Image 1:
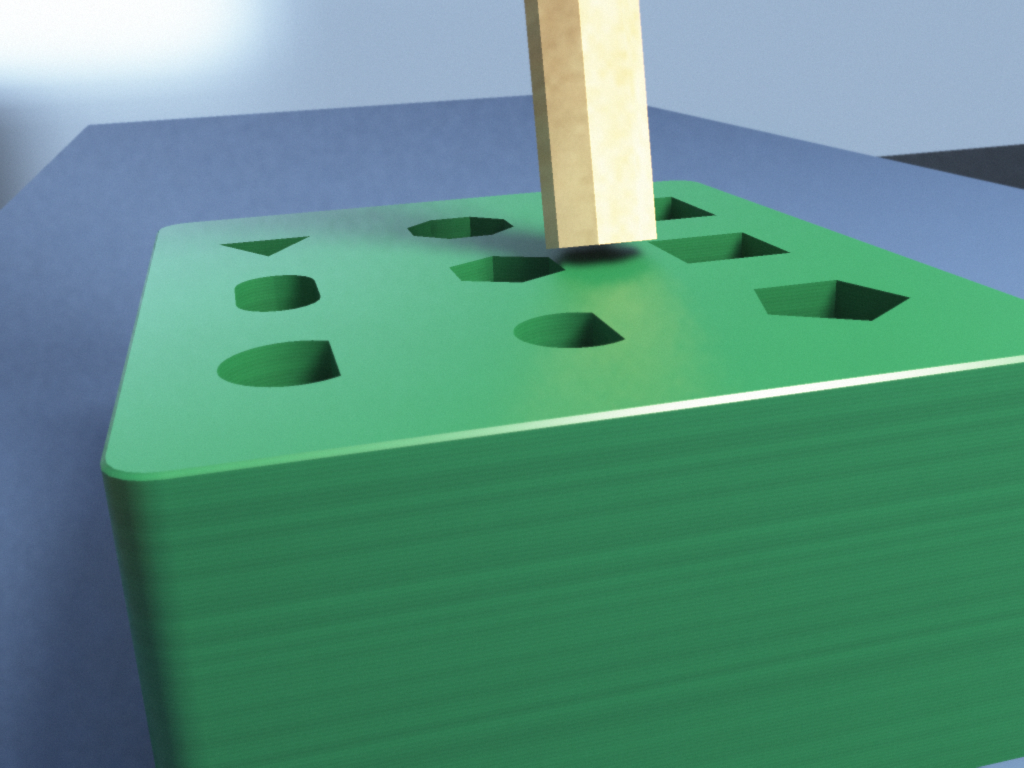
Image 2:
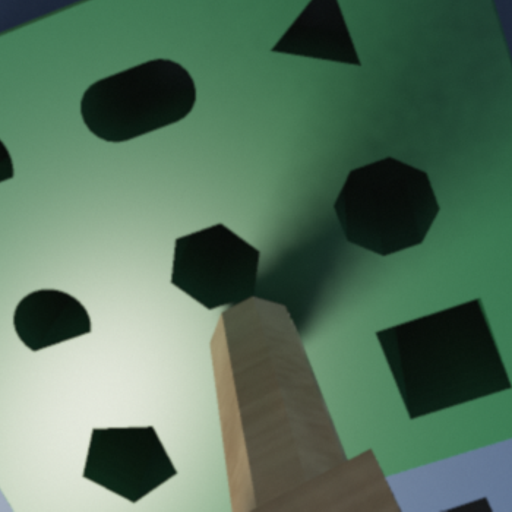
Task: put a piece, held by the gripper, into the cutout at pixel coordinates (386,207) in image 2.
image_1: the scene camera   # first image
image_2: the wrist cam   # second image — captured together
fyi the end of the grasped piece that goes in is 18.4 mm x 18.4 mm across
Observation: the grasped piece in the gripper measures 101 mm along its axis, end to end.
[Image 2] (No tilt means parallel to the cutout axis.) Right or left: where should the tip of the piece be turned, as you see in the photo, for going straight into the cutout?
right
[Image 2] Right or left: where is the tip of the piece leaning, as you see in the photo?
left
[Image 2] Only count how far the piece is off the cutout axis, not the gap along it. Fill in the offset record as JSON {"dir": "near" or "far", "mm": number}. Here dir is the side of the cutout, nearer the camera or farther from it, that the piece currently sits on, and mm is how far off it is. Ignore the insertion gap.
{"dir": "far", "mm": 31.0}
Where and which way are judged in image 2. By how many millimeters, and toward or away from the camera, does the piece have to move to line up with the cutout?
31.0 mm toward the camera.
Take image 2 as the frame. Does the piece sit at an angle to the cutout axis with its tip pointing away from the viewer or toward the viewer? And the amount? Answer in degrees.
away, 5°
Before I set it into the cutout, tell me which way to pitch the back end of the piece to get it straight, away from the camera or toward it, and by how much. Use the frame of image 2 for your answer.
Away from the camera by 5°
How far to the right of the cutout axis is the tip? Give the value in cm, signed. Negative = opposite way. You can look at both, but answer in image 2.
-2.80
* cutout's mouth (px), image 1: [460, 227]
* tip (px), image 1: [601, 243]
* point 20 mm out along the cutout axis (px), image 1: [454, 129]
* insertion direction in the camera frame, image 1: [0.04, 0.94, 0.33]
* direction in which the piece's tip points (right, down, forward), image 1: [0.09, 0.99, 0.12]
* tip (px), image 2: [254, 338]
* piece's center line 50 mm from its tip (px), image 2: [291, 478]
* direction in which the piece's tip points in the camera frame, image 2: [-0.20, -0.23, 0.95]
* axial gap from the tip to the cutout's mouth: 0.22 cm
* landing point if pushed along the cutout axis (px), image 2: [255, 333]
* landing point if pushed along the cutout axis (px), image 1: [601, 256]
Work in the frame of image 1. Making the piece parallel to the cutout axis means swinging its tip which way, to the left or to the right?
left
